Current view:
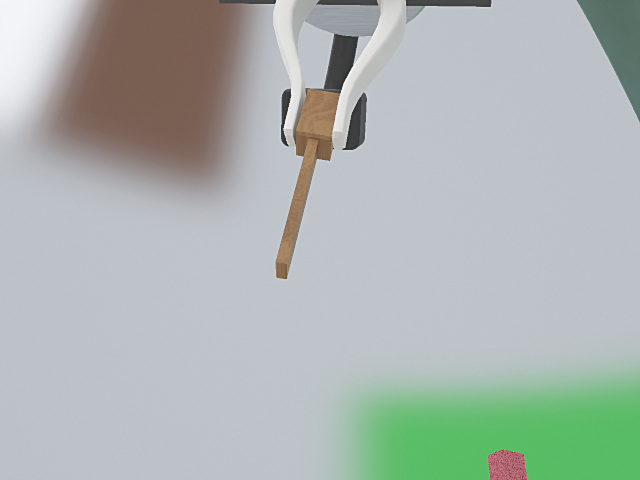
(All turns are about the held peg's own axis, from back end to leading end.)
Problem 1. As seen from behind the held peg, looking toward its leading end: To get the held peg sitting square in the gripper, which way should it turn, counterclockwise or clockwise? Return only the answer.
Clockwise
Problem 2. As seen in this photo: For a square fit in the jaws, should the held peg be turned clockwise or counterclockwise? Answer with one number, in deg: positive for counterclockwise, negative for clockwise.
+9
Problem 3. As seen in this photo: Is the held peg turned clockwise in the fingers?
Yes
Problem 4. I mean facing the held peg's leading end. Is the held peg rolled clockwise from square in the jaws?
Yes
